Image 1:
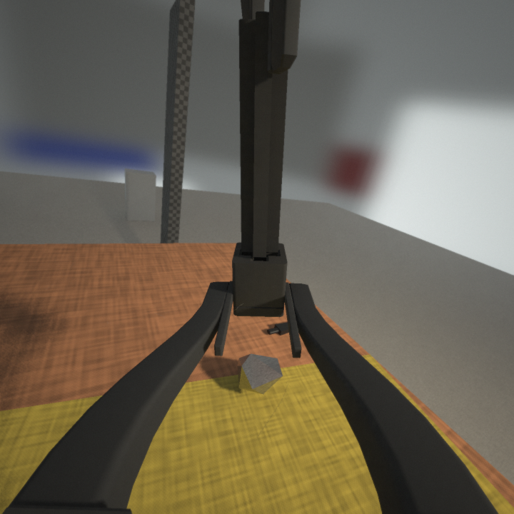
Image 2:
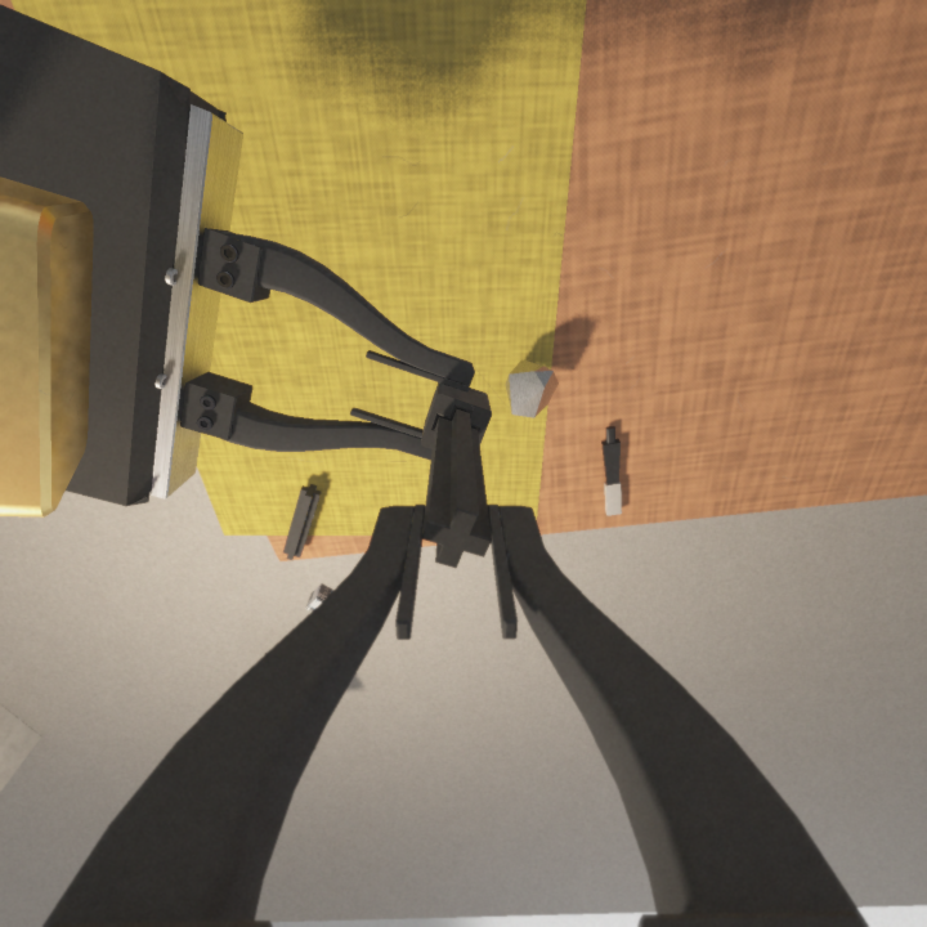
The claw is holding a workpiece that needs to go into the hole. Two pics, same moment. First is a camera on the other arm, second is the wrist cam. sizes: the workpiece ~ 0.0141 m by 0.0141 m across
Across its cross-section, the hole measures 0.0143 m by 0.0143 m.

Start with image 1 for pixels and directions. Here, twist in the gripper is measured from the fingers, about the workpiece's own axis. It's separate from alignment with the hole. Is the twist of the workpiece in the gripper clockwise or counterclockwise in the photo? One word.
clockwise

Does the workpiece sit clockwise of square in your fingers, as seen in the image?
Yes

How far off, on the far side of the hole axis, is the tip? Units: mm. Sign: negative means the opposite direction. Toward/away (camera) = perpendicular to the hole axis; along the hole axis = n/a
0.1

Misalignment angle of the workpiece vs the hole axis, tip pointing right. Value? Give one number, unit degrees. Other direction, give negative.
0

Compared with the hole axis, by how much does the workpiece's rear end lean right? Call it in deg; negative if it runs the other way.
0

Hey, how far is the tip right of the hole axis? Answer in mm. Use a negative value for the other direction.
-0.1
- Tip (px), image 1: (259,250)
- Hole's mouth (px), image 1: (259,252)
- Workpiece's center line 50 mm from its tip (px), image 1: (262,102)
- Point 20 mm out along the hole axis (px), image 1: (261,201)
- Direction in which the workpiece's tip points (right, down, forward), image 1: [-0.02, 0.91, 0.42]
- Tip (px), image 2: (456,429)
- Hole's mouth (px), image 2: (456,428)
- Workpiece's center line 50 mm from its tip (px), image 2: (456,497)
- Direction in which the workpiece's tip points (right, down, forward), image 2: [-0.02, -0.40, 0.92]
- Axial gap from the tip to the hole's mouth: 0.8 mm
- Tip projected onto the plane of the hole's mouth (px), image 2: (456,428)
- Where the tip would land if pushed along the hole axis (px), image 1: (259,252)
